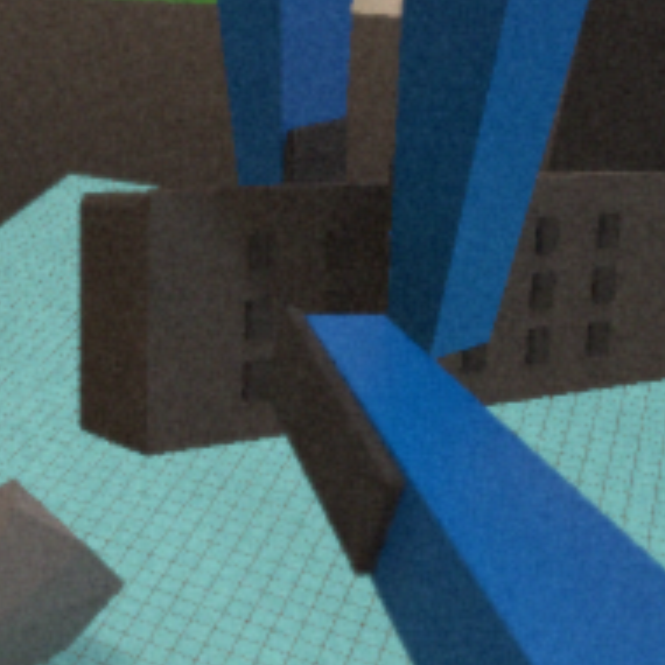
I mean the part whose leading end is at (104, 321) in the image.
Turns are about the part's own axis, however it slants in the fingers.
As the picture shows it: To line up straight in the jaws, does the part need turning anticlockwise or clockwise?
Clockwise
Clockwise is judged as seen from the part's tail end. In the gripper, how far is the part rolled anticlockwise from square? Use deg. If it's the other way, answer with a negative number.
-10
